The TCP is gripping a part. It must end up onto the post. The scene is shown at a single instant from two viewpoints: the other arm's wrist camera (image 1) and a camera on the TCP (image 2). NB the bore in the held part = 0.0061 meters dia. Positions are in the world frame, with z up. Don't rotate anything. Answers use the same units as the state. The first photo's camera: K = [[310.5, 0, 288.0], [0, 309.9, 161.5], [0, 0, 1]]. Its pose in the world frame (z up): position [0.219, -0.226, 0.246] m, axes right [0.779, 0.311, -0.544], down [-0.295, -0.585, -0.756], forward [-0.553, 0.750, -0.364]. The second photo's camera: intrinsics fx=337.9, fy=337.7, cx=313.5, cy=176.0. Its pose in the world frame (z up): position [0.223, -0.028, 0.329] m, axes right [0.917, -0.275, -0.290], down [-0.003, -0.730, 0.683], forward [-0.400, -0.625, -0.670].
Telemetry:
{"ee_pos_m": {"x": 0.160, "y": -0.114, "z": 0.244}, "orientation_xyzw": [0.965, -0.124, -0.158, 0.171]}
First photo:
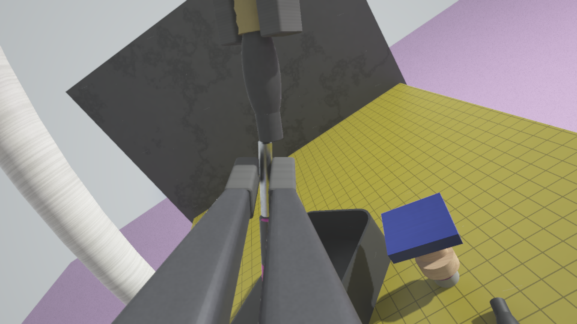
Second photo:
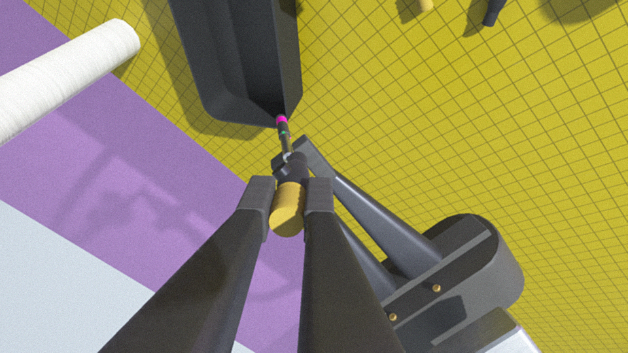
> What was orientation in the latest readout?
[0.965, -0.124, -0.158, 0.171]
